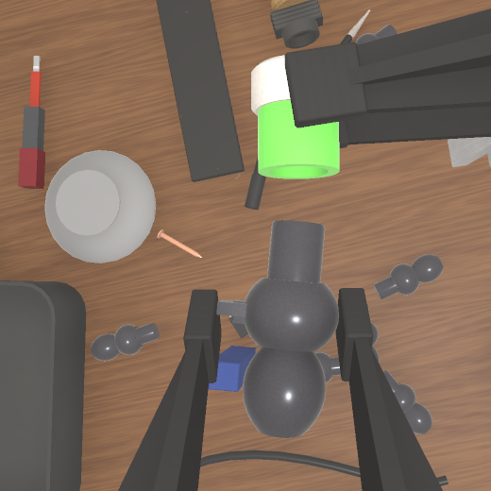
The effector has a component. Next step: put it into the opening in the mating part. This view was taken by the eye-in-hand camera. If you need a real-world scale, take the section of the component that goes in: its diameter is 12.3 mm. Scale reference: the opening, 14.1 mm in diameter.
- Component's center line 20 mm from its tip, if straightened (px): (299,310)
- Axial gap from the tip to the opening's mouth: 13 mm
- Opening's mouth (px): (298,172)

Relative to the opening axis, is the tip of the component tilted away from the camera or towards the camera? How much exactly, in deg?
0 degrees
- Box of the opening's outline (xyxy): [269, 166, 328, 177]

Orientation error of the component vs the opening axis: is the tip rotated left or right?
Right

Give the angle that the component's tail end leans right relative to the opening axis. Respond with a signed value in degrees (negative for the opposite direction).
-6
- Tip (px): (298,223)
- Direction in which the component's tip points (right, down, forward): [0.09, -1.00, 0.02]
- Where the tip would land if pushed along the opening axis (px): (298,169)

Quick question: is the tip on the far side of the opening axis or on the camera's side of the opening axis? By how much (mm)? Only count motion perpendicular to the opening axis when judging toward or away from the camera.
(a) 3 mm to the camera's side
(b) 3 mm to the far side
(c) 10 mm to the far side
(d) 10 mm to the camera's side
a

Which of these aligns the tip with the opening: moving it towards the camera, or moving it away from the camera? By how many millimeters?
3 mm away
